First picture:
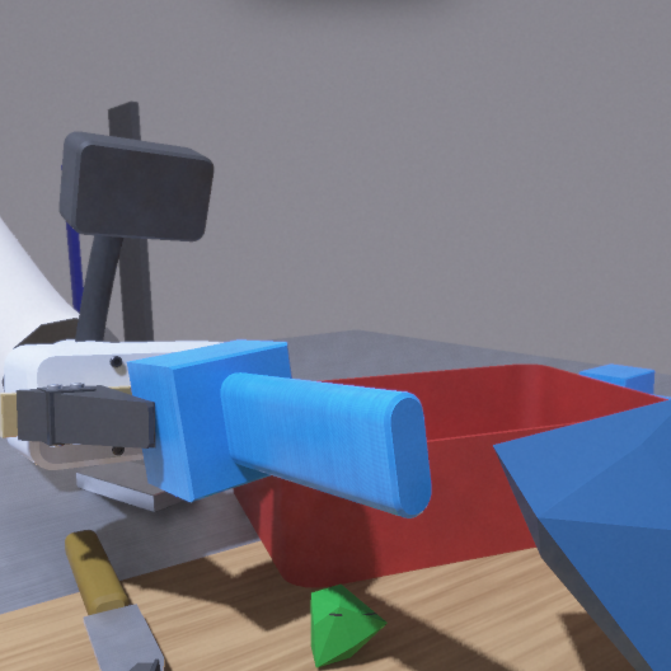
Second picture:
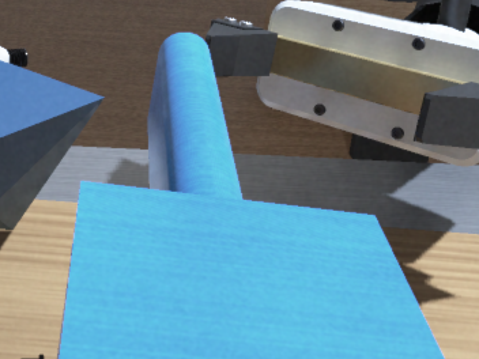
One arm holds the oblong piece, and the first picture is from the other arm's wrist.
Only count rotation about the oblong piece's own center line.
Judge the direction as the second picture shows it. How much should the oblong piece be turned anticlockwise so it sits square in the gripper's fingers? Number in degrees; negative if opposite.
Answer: 9
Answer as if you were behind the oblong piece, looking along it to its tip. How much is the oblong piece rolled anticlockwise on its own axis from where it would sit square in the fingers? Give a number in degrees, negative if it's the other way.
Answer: -9
